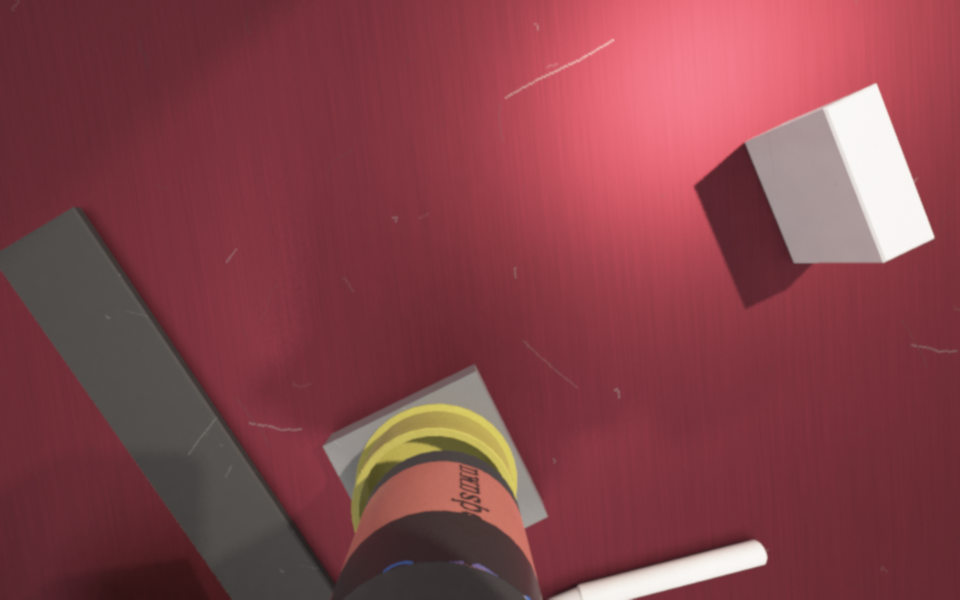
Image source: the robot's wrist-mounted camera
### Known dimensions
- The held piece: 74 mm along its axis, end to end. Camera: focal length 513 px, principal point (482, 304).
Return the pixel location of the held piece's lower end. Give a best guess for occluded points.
(442, 523)

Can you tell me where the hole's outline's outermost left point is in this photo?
(359, 505)

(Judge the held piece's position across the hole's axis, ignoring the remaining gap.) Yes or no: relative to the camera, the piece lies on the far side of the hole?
No

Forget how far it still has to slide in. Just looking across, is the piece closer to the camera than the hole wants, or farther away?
closer

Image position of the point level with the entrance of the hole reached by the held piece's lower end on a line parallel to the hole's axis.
(443, 504)

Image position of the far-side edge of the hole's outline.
(429, 580)

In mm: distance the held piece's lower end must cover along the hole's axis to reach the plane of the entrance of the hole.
10 mm

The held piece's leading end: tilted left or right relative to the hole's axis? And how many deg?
0°

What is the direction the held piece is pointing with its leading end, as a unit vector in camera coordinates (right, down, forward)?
[-0.05, -0.08, 1.00]

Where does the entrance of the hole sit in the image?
(434, 508)

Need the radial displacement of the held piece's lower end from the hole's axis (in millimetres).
3 mm
